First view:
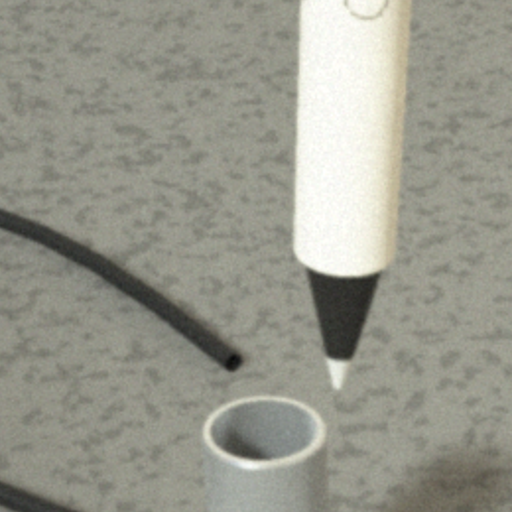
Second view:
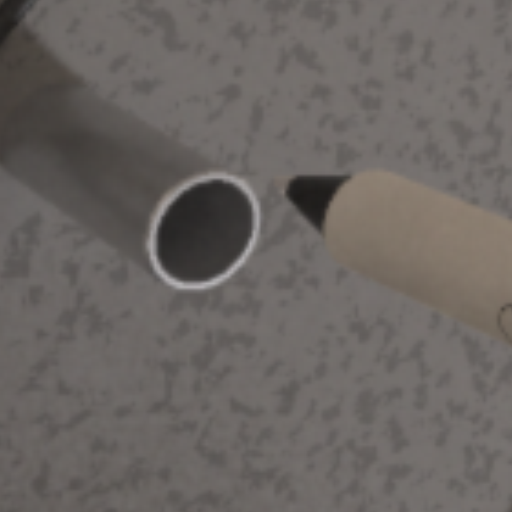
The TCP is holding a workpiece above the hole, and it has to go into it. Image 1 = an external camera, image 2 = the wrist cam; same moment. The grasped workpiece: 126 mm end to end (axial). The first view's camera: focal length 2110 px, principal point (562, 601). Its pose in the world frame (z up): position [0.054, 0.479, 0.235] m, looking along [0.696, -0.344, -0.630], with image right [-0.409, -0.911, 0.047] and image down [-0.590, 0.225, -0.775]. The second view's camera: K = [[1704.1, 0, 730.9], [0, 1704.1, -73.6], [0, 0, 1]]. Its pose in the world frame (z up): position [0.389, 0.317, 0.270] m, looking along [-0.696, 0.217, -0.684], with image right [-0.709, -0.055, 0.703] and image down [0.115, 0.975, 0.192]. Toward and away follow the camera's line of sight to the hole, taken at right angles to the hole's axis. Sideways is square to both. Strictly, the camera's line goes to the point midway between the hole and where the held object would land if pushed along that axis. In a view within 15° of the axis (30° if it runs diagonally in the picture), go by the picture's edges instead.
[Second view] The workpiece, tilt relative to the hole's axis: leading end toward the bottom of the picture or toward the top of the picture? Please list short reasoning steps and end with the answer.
Leading end at (277, 179)
30 mm back along its center line: (411, 238)
If it were straight, that would be at (406, 252)
The difference has a component of 14.5 px toward the top of the picture
At about 8.51 px/mm, that's 14.5 / 8.51 = 1.7 mm
Its rear end leans asin(1.7 / 30) = 3° that way, so its leading end points toward the bottom of the picture
=> Down
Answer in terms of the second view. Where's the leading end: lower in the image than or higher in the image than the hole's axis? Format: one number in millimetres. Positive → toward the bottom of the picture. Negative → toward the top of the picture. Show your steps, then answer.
Leading end at (277, 179), hole at (205, 231)
Gap along the axis ≈ 8.6 mm
Pushed straight in, it lands at (244, 161)
Its miss has a component of 80.5 px toward the top of the picture
Scale that way ≈ 7.65 px/mm
Offset = 80.5 / 7.65 = 10.5 mm
=> -10.5
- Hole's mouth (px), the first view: (264, 429)
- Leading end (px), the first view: (338, 386)
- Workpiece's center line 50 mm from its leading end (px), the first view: (354, 33)
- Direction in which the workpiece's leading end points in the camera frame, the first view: [-0.11, 0.77, 0.63]
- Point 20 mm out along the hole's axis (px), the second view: (282, 281)
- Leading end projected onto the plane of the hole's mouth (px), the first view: (339, 440)
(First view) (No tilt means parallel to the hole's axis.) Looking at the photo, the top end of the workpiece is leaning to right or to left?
right
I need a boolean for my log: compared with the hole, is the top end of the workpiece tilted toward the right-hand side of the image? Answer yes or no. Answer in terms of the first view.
yes
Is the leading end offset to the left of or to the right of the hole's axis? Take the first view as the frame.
Right
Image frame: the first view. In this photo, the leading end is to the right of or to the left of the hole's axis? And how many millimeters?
Right, 10.2 mm
